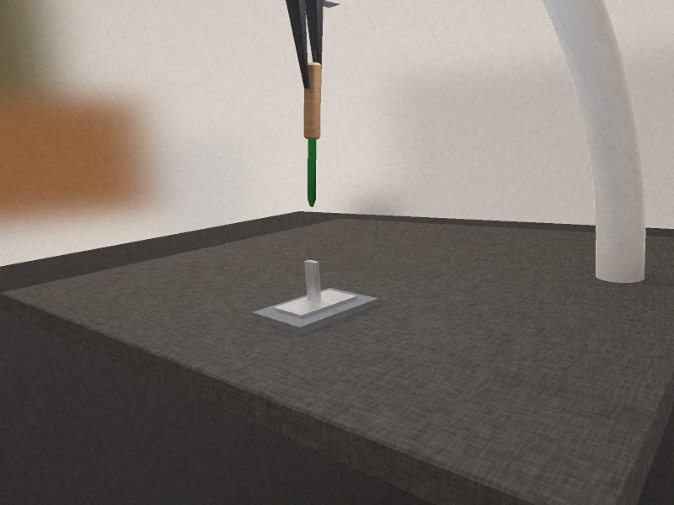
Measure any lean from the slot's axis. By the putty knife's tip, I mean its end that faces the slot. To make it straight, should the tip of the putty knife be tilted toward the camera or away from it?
The tip should be tilted 5° toward the camera.

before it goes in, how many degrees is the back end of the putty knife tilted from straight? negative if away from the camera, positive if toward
+5°

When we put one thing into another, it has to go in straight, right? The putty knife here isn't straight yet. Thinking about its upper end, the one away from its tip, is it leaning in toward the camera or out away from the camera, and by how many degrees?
In toward the camera, 5 degrees.

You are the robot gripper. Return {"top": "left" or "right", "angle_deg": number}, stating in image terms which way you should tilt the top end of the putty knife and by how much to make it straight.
{"top": "left", "angle_deg": 4}

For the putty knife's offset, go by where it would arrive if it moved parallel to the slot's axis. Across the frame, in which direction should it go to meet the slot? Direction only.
left
